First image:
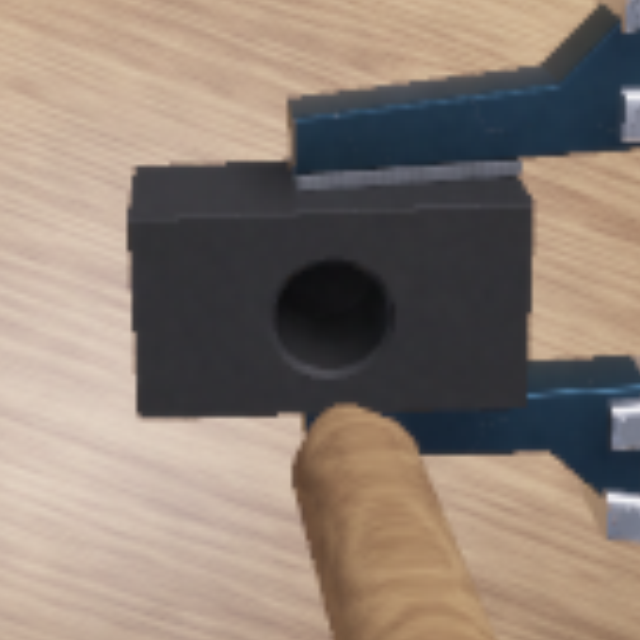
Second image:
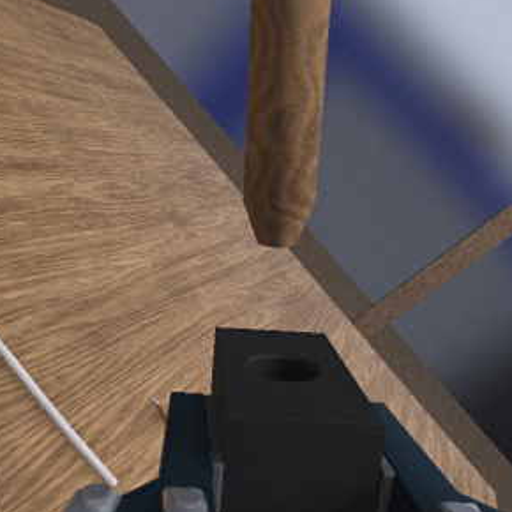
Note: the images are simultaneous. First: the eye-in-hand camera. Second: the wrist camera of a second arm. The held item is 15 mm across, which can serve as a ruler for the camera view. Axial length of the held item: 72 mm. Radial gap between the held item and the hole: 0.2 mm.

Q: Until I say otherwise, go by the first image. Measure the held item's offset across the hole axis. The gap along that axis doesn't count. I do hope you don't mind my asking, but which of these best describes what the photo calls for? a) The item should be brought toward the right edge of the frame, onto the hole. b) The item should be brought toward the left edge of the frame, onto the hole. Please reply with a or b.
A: a

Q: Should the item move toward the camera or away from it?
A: toward

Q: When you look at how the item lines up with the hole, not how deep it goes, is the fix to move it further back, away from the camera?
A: No

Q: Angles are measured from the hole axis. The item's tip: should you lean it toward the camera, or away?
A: away

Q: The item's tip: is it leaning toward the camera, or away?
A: toward

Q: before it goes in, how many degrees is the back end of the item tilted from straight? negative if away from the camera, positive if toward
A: -3°

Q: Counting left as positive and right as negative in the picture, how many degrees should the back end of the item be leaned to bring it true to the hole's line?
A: 4°
